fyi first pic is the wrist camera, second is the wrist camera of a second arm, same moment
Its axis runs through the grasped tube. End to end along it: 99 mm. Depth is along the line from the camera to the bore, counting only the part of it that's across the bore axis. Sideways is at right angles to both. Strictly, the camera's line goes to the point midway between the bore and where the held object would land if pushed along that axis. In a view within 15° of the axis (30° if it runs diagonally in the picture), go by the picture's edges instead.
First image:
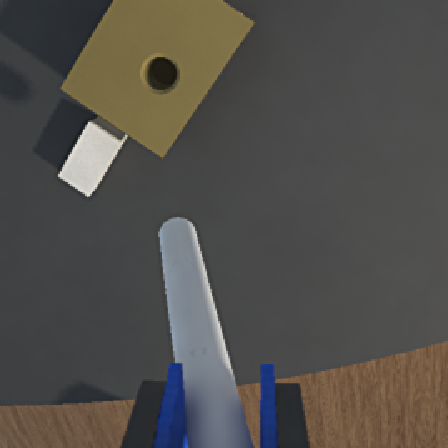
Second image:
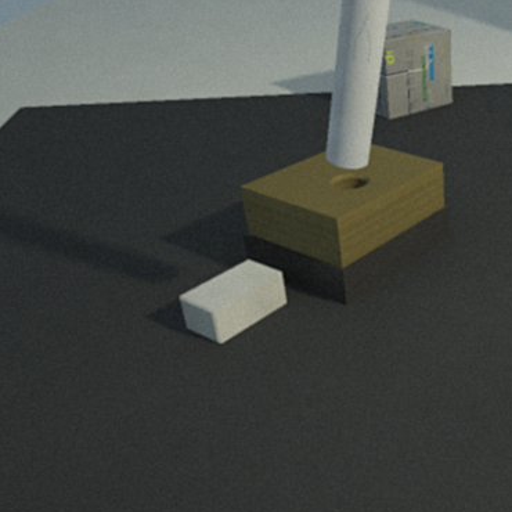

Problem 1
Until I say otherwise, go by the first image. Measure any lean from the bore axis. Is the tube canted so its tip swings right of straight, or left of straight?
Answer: Left
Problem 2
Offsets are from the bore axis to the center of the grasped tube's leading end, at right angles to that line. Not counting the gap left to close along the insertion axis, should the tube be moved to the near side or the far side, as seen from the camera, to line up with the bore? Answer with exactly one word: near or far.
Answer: near
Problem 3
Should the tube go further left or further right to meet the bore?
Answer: left
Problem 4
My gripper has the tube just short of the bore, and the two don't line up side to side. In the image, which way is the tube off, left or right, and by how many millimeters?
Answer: Right, 30.7 mm
